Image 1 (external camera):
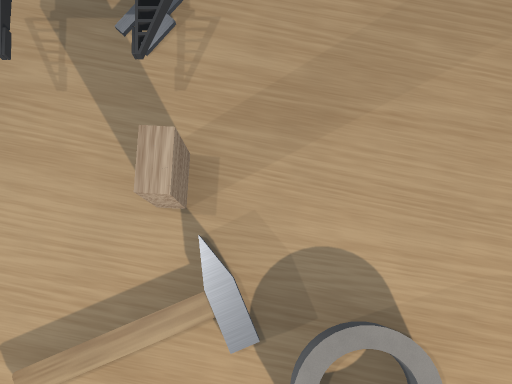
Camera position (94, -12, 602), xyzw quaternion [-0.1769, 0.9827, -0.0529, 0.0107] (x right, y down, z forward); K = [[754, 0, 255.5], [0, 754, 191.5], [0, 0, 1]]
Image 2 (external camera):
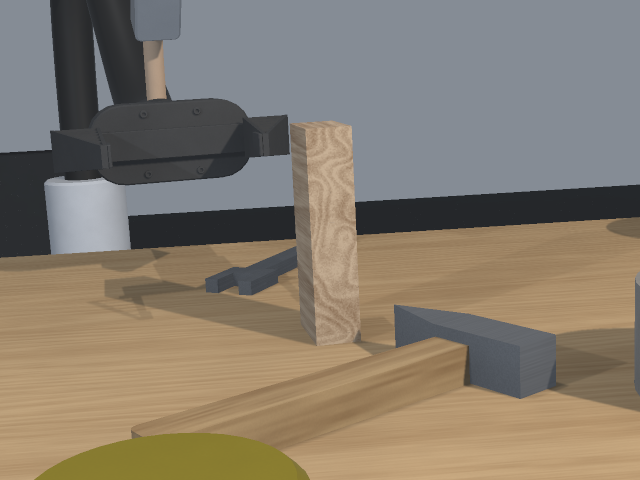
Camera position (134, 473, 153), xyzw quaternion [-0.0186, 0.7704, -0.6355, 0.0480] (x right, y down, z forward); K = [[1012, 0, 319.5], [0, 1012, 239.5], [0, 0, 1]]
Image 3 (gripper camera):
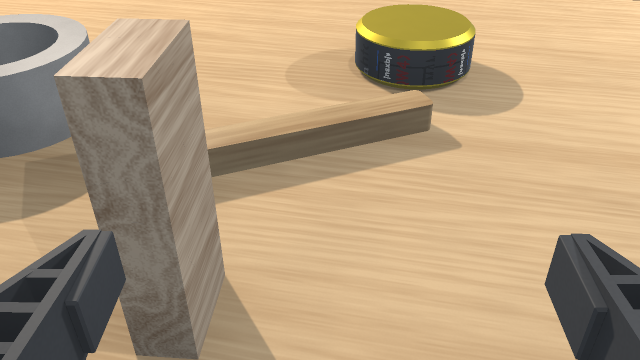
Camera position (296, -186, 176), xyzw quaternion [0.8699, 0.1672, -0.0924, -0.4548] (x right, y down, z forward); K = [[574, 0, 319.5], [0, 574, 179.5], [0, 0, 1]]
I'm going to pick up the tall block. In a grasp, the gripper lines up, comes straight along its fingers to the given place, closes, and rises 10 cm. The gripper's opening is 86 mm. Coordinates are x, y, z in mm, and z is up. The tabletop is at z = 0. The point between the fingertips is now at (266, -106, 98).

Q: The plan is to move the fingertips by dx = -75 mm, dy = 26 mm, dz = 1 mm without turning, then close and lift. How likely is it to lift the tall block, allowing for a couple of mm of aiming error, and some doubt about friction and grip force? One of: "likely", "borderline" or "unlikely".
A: borderline

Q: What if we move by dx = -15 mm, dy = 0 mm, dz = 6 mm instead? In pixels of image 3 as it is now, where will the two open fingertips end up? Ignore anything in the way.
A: (55, 215) and (480, 218)

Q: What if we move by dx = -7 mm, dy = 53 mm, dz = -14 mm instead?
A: (229, 170) and (528, 172)

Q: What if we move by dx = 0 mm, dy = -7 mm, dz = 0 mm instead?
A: (98, 277) and (548, 282)

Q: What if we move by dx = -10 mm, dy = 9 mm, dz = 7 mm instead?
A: (102, 189) and (510, 192)

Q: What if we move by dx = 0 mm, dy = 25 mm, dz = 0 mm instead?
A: (188, 188) and (558, 191)

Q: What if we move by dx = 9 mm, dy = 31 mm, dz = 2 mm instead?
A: (234, 175) and (603, 177)
